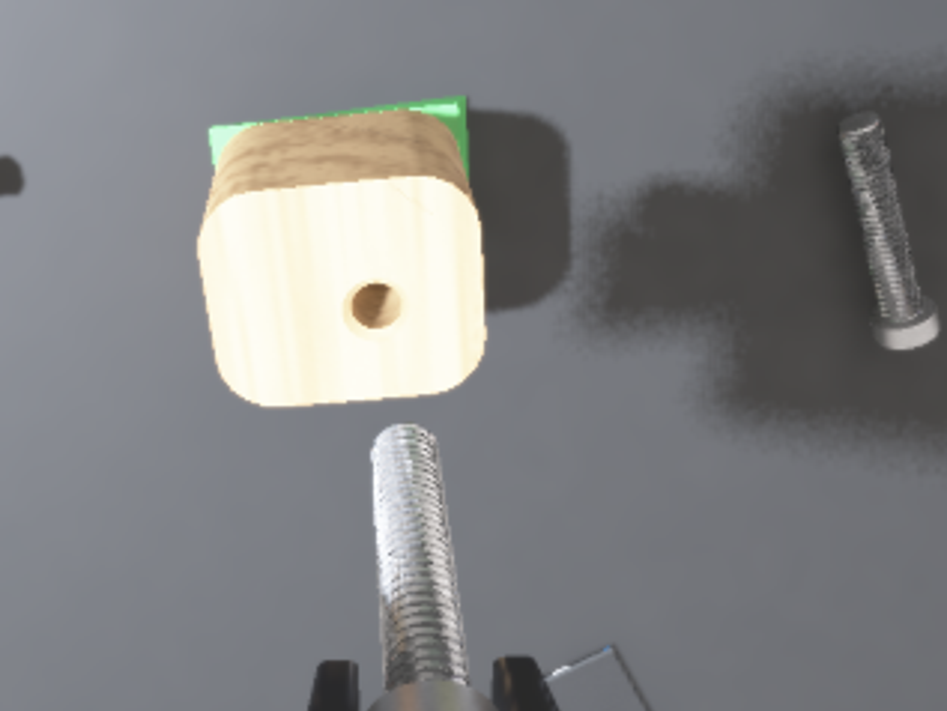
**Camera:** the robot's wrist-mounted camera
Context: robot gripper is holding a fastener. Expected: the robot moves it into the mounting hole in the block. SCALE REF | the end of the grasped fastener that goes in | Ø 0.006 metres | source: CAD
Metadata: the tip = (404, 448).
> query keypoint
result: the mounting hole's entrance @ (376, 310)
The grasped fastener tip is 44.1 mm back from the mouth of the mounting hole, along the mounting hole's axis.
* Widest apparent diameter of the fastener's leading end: 65 px
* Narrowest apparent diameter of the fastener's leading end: 53 px
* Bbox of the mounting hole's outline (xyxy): [351, 286, 402, 333]
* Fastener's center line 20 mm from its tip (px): (418, 597)
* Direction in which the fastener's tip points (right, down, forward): [0.00, -0.50, 0.86]
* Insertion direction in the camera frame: [0.00, -0.49, 0.87]
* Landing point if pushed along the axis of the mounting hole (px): (385, 250)
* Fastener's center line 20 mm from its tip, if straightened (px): (419, 594)
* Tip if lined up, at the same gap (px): (392, 521)
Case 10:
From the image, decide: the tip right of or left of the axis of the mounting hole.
Right
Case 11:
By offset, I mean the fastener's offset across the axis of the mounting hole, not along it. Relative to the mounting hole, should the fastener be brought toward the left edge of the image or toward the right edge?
It should be brought toward the left edge.
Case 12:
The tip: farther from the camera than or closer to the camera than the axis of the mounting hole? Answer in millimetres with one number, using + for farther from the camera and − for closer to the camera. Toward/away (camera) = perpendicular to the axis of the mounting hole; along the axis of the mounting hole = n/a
-8
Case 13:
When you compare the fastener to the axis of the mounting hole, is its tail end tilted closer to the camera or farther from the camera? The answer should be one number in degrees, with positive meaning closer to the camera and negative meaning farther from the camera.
-1
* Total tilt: 1°
